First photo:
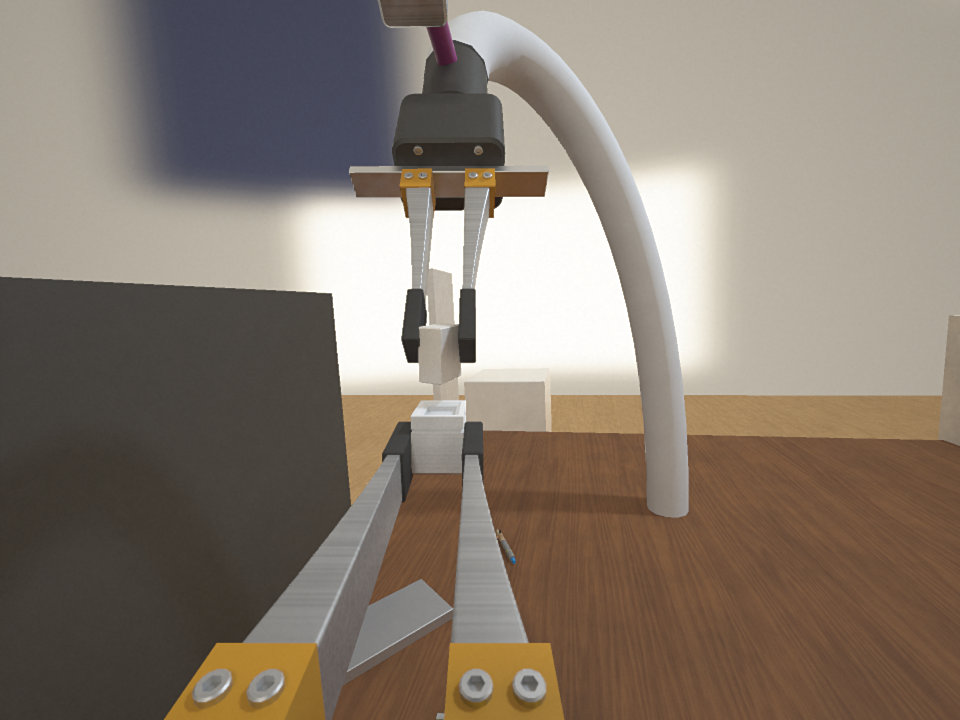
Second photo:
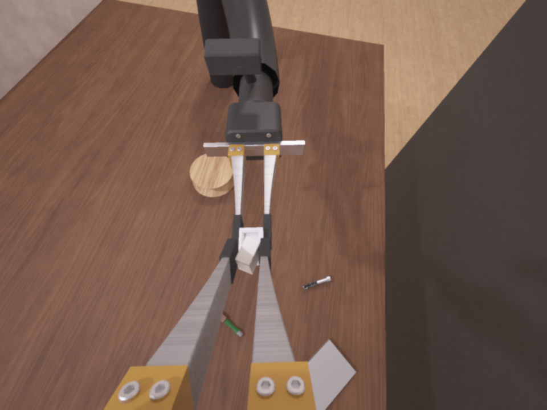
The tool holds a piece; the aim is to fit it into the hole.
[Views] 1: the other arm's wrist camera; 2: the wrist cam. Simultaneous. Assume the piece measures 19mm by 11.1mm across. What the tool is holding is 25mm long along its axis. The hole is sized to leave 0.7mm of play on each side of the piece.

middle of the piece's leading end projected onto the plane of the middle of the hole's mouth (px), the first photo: (441, 399)
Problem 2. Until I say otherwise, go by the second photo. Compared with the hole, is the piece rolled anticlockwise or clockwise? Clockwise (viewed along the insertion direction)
clockwise
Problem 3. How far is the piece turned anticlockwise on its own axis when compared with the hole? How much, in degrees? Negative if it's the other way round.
-24
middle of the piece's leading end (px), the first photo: (440, 379)
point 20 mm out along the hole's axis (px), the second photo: (248, 236)
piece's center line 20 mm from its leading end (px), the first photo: (440, 335)
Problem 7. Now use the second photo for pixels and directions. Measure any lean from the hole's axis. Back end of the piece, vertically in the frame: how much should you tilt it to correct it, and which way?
4°, down
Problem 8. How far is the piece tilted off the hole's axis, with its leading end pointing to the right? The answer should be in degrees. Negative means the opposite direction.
0
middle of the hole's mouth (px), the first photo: (440, 407)
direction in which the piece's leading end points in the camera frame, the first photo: [0.00, 0.98, 0.18]
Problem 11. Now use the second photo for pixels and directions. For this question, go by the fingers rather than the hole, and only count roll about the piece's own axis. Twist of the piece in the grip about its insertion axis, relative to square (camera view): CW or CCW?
CW
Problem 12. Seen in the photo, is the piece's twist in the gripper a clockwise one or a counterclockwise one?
It's a clockwise twist.
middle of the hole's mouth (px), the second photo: (250, 243)
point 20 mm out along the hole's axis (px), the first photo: (439, 360)
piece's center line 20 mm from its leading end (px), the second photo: (248, 252)
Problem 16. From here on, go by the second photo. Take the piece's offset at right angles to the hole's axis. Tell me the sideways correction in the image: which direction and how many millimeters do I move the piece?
Left, 2 mm
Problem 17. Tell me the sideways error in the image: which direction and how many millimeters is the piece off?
Right, 2 mm
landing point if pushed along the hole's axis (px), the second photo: (252, 262)
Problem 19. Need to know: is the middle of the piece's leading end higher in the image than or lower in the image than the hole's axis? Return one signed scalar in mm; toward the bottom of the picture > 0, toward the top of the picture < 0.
16
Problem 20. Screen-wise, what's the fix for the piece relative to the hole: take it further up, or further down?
Take it further up on the screen.
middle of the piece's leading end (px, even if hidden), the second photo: (251, 260)
